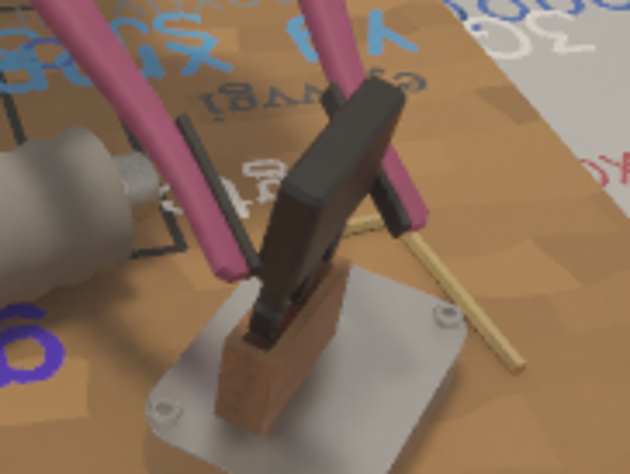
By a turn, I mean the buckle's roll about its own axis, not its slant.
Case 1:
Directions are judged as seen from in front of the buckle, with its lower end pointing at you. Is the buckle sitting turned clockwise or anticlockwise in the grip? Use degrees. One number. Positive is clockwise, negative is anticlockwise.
29.4
